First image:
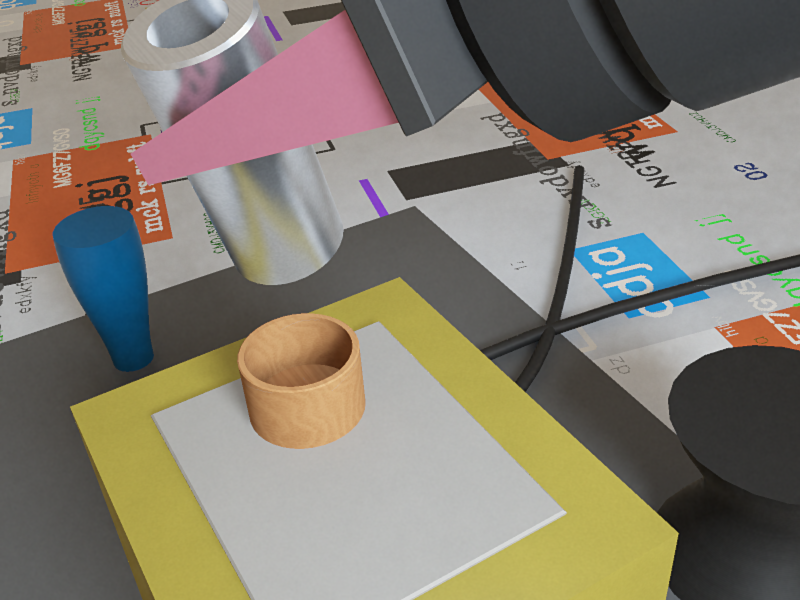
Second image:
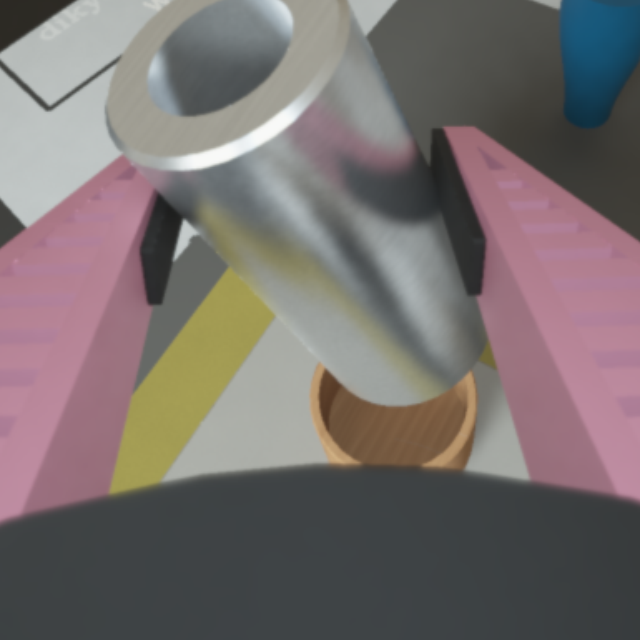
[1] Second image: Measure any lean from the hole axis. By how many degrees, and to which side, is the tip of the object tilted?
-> 15° to the right
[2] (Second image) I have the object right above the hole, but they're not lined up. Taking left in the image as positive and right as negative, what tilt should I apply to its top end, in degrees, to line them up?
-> -15°
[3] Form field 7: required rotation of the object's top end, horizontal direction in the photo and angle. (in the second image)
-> Right, 15°
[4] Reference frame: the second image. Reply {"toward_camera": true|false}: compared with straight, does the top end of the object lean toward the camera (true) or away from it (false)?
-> {"toward_camera": false}
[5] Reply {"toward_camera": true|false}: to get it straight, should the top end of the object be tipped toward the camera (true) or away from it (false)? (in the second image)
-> {"toward_camera": true}
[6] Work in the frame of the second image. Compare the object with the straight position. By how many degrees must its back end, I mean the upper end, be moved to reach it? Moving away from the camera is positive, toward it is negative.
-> -4°
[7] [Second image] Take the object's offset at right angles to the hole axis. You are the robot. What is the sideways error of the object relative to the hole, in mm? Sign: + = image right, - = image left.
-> +4 mm
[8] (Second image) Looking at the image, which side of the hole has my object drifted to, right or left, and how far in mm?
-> Right, 4 mm
